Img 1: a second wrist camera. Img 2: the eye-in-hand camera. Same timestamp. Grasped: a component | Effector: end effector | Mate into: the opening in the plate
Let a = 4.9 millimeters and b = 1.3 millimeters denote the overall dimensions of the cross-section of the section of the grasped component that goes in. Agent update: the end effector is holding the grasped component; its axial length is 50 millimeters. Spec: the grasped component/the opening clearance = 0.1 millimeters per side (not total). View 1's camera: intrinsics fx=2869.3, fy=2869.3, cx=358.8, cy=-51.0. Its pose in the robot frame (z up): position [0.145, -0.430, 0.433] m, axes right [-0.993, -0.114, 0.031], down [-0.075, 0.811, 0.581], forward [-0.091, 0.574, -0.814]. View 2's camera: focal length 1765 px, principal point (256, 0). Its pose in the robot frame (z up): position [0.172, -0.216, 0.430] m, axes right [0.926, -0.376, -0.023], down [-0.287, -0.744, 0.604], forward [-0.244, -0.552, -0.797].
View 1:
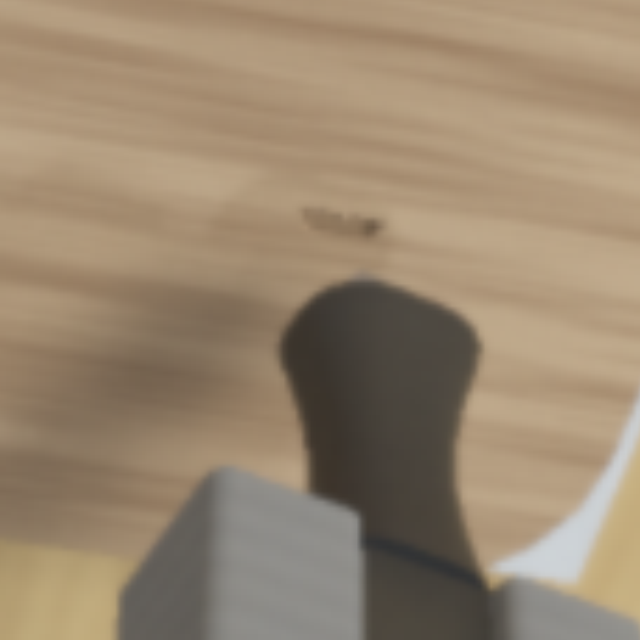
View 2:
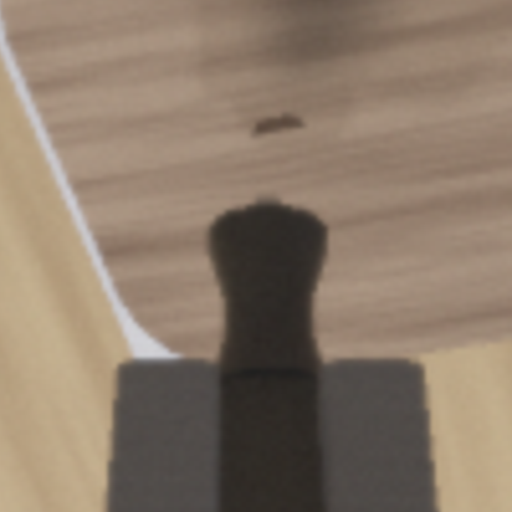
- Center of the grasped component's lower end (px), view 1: (378, 283)
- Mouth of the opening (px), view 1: (340, 226)
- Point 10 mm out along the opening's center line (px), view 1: (344, 342)
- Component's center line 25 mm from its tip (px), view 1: (383, 619)
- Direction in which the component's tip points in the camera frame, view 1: [0.00, -0.57, 0.82]
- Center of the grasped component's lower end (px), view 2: (267, 200)
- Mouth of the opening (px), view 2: (276, 124)
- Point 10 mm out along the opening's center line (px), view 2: (275, 197)
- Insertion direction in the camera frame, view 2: [0.02, -0.60, 0.80]
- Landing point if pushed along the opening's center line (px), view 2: (268, 146)
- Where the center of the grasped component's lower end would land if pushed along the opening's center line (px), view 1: (374, 198)

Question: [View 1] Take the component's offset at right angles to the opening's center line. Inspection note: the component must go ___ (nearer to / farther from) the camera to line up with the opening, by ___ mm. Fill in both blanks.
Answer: Farther from, 2.0 mm

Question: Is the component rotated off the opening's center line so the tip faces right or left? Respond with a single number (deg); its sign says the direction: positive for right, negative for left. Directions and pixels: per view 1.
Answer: 1

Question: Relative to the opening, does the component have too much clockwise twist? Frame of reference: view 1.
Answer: Yes.

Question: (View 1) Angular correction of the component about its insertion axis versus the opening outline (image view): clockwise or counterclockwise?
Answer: counterclockwise

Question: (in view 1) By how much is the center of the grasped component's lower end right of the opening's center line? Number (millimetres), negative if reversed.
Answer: 2.1
